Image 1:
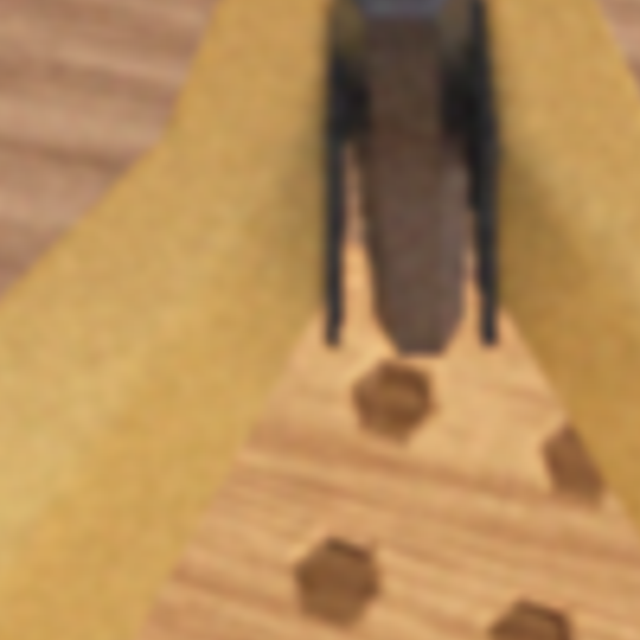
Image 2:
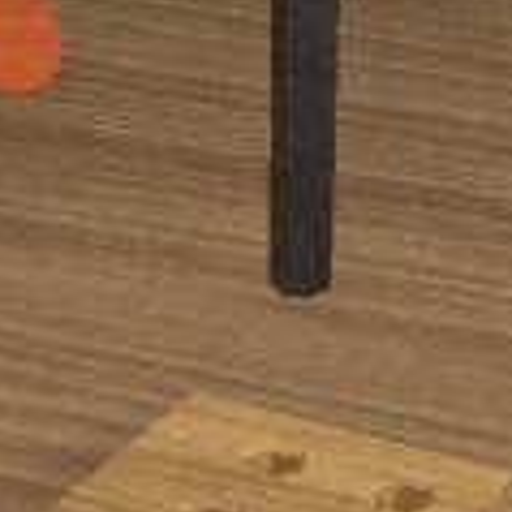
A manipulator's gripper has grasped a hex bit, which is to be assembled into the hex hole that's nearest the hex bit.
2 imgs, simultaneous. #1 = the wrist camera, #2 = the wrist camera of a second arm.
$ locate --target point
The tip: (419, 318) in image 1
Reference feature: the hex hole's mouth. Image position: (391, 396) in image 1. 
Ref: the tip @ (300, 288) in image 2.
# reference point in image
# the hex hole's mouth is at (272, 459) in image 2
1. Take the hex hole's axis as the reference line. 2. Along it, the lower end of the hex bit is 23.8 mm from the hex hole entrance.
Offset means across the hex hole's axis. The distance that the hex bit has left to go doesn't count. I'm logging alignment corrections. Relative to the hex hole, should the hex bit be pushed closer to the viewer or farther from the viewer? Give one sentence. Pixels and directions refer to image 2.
It should be pushed closer to the viewer.
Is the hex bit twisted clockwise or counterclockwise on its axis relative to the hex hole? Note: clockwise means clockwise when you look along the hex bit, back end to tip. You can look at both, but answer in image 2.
Counterclockwise
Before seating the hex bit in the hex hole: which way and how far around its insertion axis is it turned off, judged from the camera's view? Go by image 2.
counterclockwise 17°
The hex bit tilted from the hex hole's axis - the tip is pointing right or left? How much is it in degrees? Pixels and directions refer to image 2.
Right, 1°
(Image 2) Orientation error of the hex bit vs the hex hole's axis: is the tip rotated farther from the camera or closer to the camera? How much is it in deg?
Closer, 1°
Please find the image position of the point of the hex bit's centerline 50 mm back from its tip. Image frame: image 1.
(409, 133)
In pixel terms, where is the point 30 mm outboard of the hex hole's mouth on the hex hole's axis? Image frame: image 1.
(390, 320)
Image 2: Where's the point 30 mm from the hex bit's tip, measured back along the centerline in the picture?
(304, 50)
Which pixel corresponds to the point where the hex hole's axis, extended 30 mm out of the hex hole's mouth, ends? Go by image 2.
(280, 245)
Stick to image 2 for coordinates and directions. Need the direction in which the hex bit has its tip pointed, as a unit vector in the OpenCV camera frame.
[-0.05, 0.87, 0.49]
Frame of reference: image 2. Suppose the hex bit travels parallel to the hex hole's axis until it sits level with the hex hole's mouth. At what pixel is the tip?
(293, 455)
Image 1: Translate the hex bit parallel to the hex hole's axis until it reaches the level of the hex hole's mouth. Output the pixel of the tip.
(417, 378)
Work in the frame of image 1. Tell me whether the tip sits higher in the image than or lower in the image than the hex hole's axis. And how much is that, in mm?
Higher, 2 mm
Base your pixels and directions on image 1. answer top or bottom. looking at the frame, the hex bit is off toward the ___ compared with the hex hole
top
